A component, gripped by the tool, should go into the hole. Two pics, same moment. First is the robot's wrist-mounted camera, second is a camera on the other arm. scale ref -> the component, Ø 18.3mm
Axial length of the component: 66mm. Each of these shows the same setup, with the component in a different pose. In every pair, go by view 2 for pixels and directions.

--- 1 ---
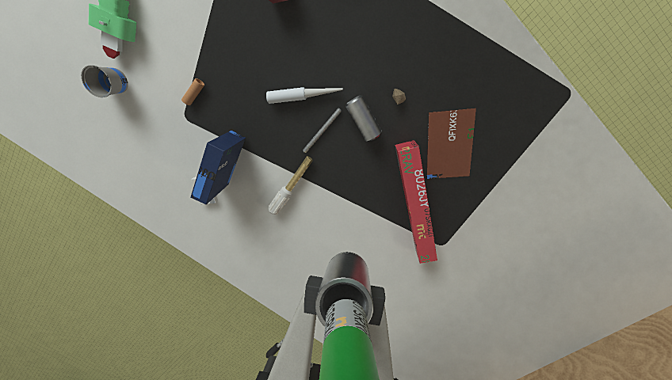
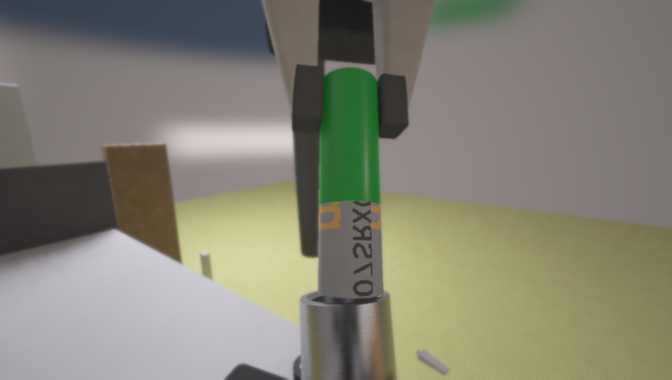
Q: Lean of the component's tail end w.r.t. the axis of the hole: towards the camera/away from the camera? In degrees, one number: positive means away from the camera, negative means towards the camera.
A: 2
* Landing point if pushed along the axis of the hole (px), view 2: (350, 297)
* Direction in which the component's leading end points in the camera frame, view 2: [0.00, 0.98, -0.21]
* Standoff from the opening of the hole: 1.1 mm

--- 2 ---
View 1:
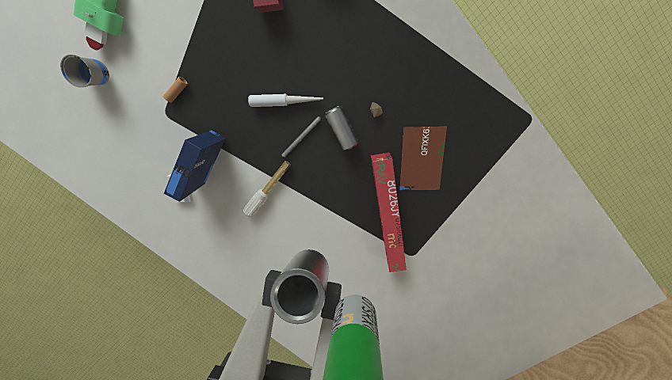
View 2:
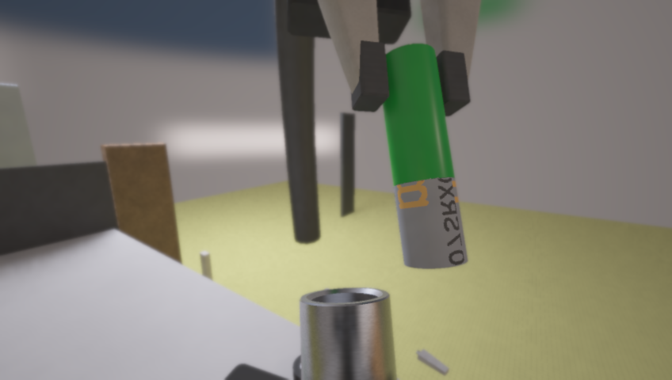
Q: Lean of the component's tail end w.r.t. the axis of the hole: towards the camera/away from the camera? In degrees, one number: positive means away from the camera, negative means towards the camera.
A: -5
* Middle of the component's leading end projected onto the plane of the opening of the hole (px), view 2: (438, 289)
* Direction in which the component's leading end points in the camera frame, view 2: [0.11, 0.99, -0.10]
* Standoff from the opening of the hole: 7.5 mm

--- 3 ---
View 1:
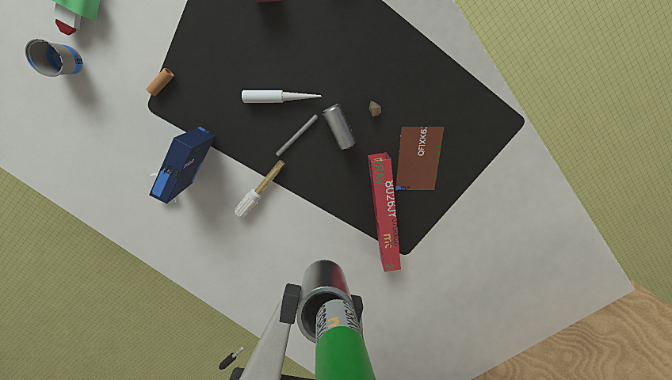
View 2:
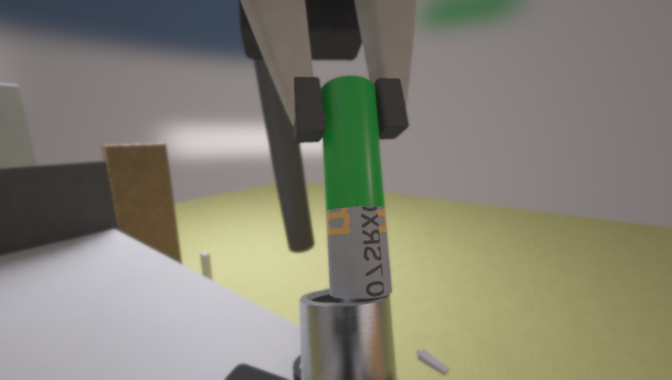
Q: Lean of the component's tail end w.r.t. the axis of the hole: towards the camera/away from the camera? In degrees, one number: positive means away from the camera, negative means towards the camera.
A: 0
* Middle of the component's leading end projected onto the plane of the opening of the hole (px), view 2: (360, 294)
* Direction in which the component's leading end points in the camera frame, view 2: [0.05, 0.98, -0.18]
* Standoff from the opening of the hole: 0.2 mm

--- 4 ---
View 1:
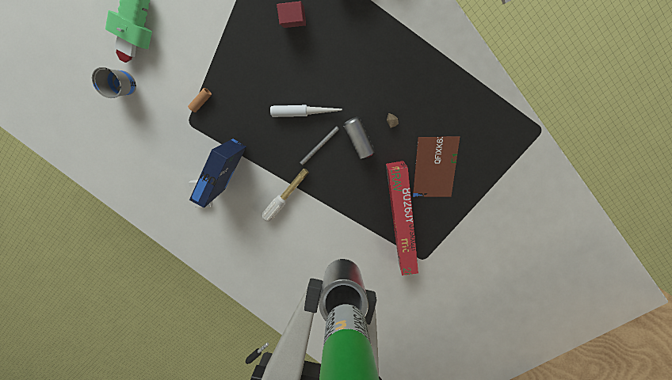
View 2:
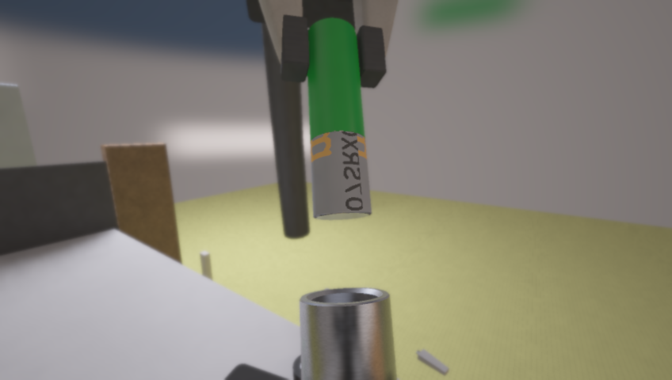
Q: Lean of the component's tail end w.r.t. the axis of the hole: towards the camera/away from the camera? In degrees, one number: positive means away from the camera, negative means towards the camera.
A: 2
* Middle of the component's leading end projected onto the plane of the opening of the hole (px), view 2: (347, 294)
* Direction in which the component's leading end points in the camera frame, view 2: [0.06, 0.98, -0.21]
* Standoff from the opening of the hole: 22.9 mm

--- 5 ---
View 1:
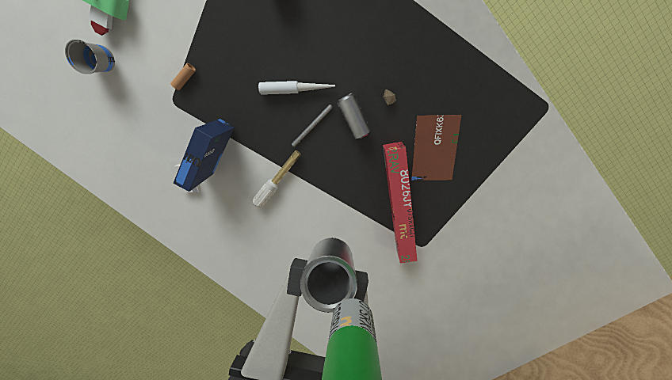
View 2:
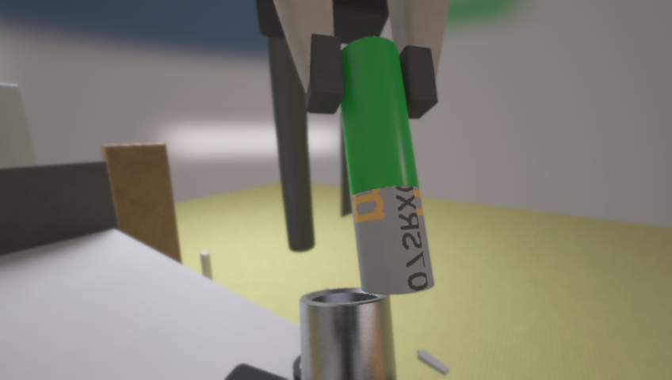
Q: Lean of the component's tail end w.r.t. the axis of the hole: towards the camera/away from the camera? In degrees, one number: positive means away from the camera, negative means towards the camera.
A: -1
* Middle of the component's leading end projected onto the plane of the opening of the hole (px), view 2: (398, 300)
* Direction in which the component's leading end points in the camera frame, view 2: [0.10, 0.98, -0.17]
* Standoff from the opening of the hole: 3.1 mm

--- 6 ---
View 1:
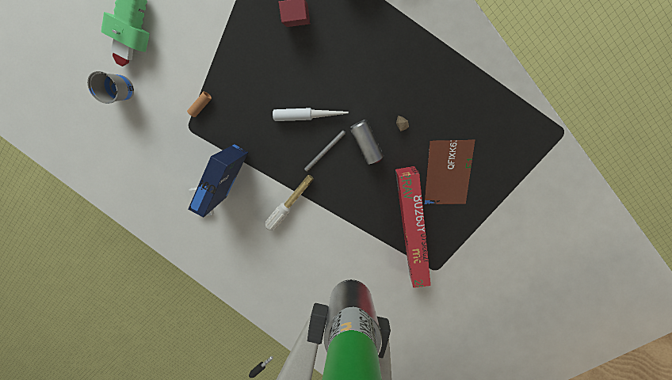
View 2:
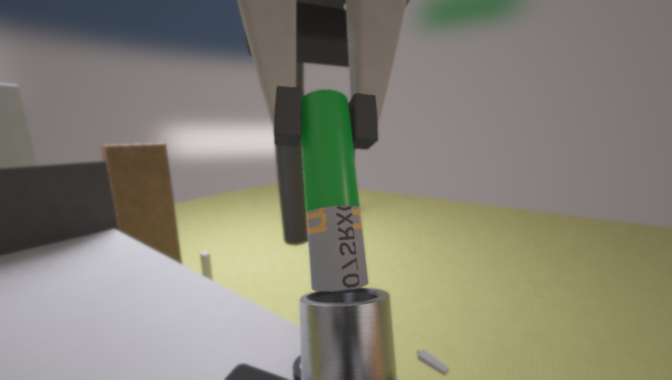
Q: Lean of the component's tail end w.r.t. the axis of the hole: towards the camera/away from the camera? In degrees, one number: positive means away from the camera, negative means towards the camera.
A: 2
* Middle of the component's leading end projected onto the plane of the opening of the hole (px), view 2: (340, 291)
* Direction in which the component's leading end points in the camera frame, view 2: [0.09, 0.97, -0.22]
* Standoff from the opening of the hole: 1.2 mm
